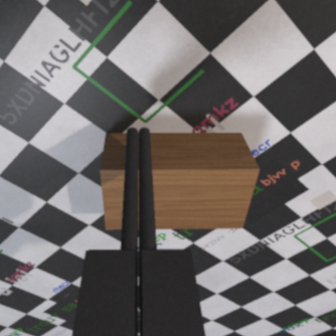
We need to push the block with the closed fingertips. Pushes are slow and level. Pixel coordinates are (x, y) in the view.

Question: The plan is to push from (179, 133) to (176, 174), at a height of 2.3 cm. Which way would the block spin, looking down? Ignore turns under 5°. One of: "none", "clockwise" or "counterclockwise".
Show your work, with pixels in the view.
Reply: In the view, it goes mostly down.
The center of mass is at (174, 180). Projected to the push's height, it's at (174, 187).
The push's line passes through the center of mass.
Pushing down, through the center of mass, slides it with almost no turn.
Answer: none
